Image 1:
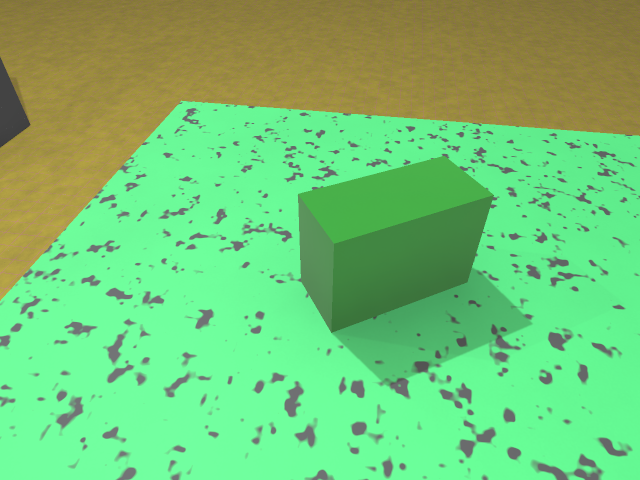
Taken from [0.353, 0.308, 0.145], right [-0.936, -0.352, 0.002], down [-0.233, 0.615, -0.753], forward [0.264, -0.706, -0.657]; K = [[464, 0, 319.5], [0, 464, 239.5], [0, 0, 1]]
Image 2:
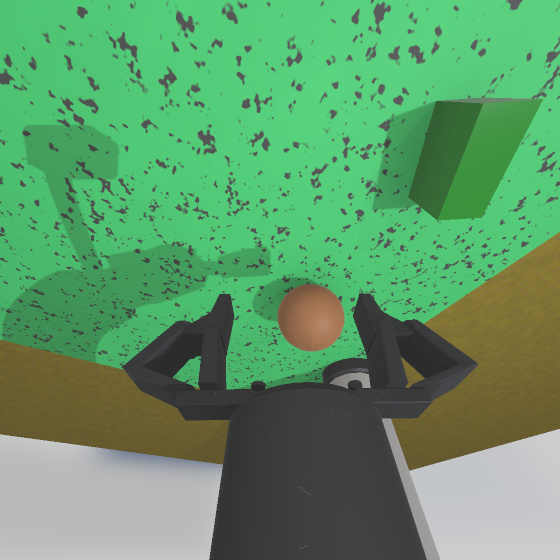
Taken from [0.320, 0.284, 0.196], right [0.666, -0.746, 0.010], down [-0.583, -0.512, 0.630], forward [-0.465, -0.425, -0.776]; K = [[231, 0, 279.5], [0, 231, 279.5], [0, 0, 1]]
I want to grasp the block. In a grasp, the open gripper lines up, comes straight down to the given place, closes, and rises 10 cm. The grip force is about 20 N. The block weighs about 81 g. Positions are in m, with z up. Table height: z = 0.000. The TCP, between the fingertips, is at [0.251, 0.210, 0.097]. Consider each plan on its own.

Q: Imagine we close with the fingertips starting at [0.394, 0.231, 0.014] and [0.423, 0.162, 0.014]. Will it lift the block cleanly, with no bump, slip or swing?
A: No.

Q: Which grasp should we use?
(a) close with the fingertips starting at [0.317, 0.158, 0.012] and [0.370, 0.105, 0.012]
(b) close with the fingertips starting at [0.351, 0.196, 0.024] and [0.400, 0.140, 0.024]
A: (b)

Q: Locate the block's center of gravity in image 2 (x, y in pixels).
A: [459, 160]
